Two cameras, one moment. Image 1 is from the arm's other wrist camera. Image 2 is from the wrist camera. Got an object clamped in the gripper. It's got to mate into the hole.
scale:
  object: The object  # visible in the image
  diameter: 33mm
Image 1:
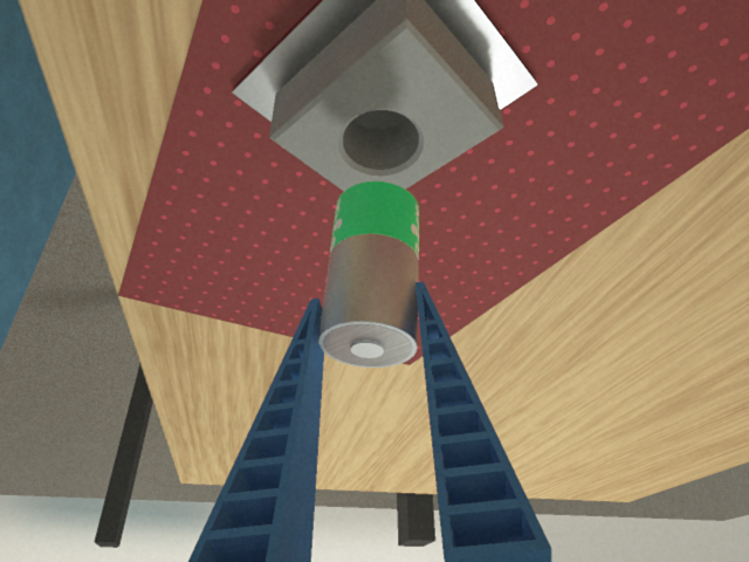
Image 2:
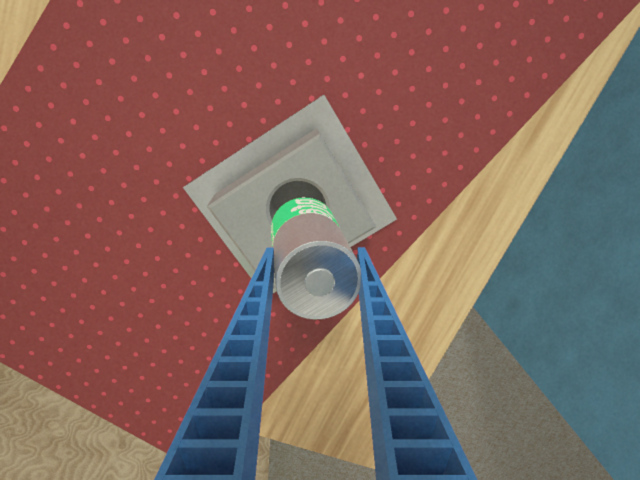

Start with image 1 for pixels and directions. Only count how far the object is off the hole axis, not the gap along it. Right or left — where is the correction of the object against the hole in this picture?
Right
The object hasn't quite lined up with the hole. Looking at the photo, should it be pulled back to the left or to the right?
It should be pulled back to the right.
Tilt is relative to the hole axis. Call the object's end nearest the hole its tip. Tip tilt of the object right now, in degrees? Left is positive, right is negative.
-4°
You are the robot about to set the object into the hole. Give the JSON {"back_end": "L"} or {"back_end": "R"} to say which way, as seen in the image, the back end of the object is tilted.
{"back_end": "L"}
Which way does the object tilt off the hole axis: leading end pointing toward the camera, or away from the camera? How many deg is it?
1 degree away
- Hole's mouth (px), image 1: [380, 144]
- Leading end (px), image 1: [377, 210]
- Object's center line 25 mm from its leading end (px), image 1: [373, 260]
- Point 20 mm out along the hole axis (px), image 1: [381, 177]
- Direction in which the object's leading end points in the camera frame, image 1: [0.06, -0.83, 0.56]
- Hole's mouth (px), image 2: [298, 209]
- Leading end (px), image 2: [303, 229]
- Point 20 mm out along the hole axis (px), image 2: [298, 219]
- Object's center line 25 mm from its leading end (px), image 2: [309, 247]
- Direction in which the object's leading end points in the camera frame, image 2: [-0.12, -0.36, 0.93]
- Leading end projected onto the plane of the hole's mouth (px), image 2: [301, 209]
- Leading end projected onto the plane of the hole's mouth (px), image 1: [376, 146]
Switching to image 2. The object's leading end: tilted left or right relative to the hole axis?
Left
